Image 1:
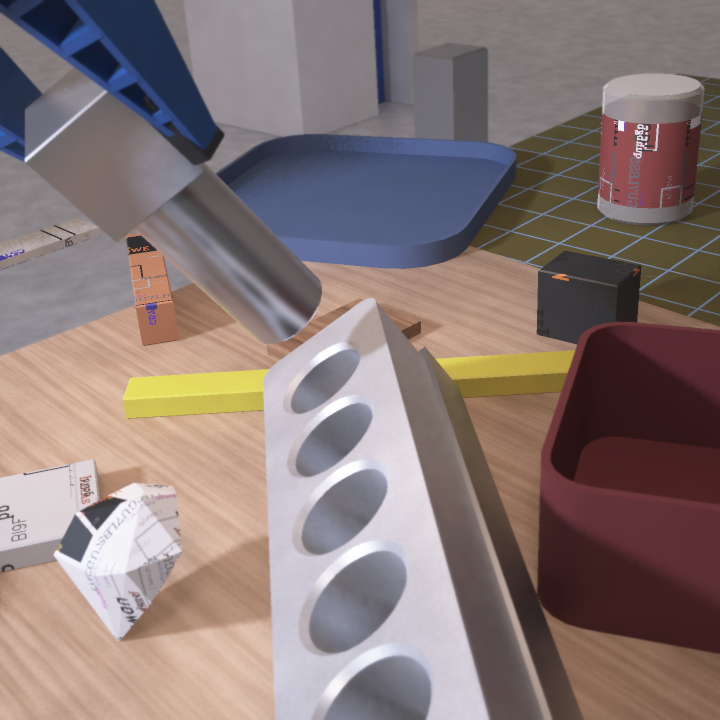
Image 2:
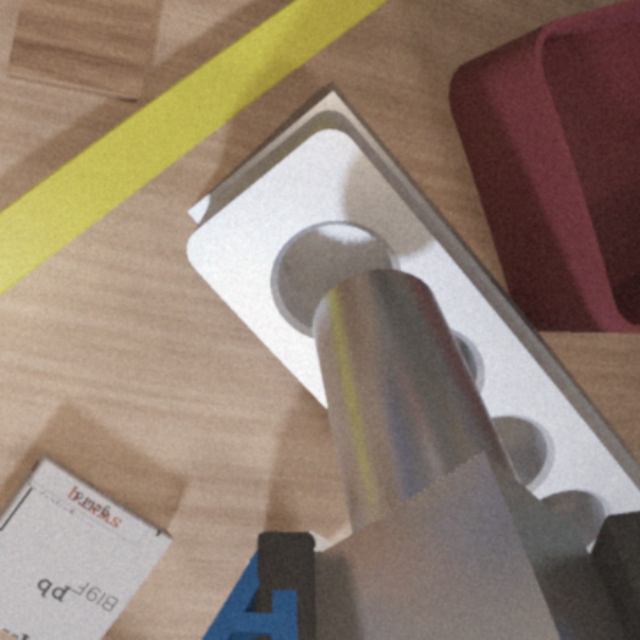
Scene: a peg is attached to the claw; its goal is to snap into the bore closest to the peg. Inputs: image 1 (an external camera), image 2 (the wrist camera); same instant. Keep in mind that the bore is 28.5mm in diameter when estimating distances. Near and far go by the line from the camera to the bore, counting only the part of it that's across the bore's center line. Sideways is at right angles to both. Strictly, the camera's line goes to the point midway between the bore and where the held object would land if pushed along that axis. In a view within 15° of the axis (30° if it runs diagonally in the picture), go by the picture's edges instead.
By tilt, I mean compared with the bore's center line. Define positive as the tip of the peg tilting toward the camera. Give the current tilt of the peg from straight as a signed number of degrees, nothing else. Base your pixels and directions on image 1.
-12
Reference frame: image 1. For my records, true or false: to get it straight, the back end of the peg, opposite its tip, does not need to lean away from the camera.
False
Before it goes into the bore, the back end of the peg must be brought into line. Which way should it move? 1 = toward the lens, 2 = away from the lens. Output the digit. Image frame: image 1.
2
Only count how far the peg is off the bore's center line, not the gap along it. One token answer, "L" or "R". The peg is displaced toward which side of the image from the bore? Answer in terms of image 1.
R
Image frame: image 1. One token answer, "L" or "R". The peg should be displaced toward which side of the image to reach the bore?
L
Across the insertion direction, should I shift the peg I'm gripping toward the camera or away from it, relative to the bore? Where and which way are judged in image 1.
I should shift it away from the camera.
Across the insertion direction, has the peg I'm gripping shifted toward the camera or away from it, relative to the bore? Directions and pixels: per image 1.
It has shifted toward the camera.
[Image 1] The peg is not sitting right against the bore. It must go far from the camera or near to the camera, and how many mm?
Far from the camera, by 5.1 mm.
